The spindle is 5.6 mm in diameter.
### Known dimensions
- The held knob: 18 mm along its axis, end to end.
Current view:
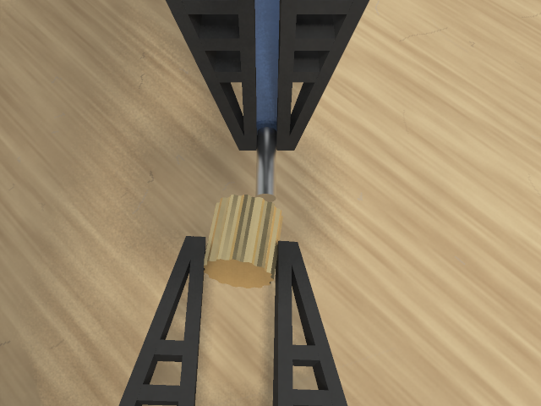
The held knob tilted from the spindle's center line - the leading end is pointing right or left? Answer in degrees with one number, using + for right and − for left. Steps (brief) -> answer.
Leading end at (249, 212)
10 mm back along its center line: (243, 246)
If it were straight, that would be at (248, 247)
The difference has a component of 5.0 px left
At about 3.91 px/mm, that's 5.0 / 3.91 = 1.3 mm
Its tail end leans asin(1.3 / 10) = 7° that way, so its leading end points right
=> 7

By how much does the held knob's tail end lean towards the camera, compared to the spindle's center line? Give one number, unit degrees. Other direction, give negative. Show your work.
If it were straight, the held knob would be seen about 66° from end-on
It's seen about 62° from end-on
Its tail end leans 66 - 62 = 4° closer to the camera, so its leading end points farther from the camera
=> 4

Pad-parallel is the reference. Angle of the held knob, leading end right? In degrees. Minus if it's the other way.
8

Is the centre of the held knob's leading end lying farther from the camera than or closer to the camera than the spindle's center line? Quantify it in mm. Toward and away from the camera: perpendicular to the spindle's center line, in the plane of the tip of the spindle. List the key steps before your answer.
Leading end at (249, 212), spindle at (265, 198)
Gap along the axis ≈ 5.0 mm
Pushed straight on, it lands at (249, 195)
Its miss has a component of 2.7 px closer to the camera
Scale that way ≈ 1.62 px/mm
Offset = 2.7 / 1.62 = 1.7 mm
=> closer, 1.7 mm

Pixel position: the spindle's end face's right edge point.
(276, 198)

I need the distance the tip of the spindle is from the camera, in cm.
14.8 cm
